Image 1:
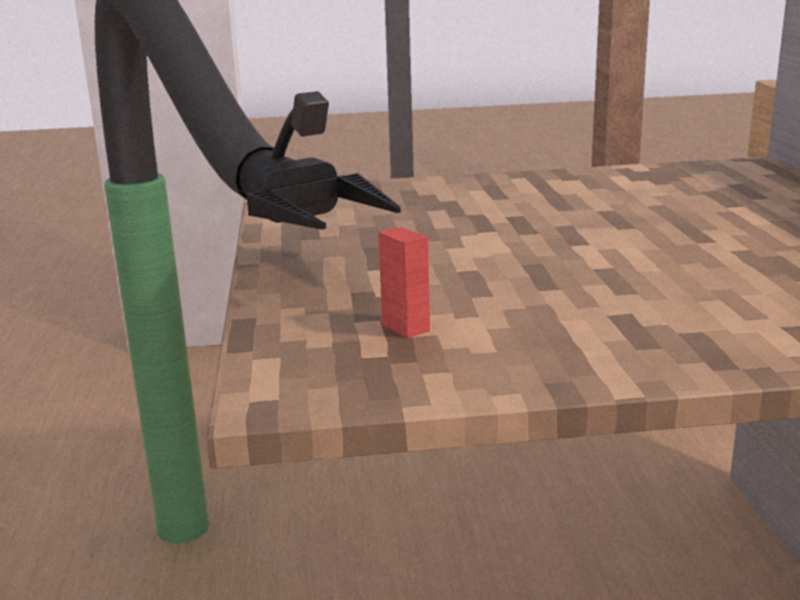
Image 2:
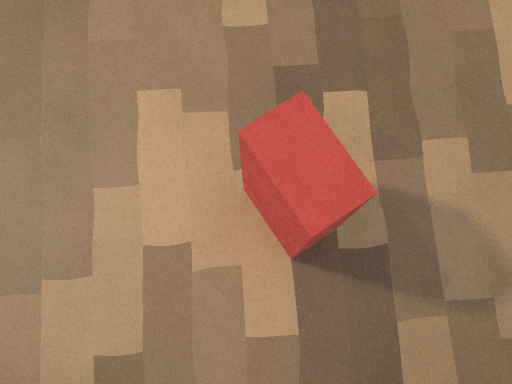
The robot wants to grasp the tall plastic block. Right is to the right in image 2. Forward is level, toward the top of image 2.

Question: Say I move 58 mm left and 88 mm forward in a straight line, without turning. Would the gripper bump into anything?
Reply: No.
